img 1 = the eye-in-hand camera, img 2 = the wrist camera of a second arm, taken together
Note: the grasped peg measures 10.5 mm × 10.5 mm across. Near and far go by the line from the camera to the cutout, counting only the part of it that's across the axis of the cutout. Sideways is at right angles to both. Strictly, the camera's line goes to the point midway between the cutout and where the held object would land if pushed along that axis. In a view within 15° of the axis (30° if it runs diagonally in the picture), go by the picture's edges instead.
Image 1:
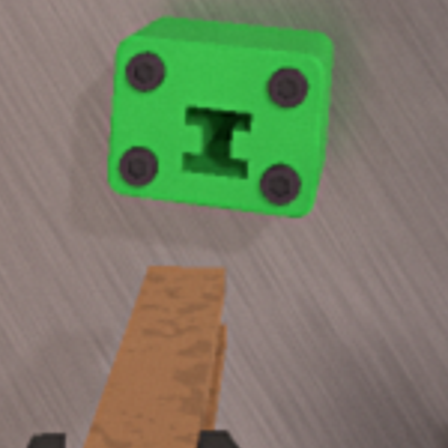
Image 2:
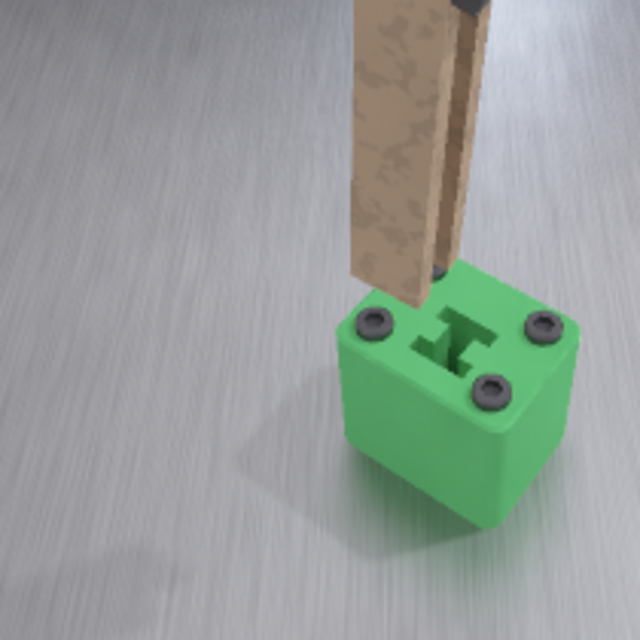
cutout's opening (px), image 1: (216, 142)
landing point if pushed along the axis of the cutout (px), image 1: (220, 237)

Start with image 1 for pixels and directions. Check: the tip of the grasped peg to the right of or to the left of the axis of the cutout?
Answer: right
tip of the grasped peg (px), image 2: (404, 266)
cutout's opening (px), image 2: (454, 341)
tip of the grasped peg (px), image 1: (187, 304)
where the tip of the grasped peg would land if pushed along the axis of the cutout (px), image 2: (407, 411)

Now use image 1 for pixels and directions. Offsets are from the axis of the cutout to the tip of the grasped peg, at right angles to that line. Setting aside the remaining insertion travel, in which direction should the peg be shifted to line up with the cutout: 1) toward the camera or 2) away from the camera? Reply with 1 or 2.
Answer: 1

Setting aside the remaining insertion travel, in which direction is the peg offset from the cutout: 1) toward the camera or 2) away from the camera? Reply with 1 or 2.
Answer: 2
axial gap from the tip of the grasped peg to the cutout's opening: 34.4 mm

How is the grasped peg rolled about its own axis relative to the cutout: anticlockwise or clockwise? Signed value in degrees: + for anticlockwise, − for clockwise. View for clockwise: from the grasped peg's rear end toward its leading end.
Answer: 5

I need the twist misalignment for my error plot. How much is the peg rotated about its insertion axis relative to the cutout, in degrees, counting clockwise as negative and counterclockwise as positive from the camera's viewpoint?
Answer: 5°

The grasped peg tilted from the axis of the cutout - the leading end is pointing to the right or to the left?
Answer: left

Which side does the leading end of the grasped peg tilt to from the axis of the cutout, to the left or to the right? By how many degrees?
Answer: left, 4°
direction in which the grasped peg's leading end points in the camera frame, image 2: [-0.08, 0.67, 0.74]
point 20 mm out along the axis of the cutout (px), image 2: (456, 260)
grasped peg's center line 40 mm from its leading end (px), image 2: (422, 35)
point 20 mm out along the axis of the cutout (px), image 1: (198, 169)
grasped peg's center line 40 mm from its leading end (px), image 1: (158, 427)

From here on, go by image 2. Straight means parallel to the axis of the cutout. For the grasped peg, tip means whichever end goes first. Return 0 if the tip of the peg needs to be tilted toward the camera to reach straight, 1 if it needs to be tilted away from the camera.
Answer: 0

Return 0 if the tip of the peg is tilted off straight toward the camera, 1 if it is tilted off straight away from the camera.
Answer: 1
